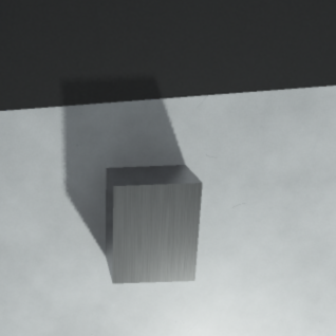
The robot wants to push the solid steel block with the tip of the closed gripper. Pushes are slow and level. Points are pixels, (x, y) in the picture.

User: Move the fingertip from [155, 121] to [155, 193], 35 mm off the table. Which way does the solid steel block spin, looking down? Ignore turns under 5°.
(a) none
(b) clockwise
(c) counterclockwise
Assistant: a
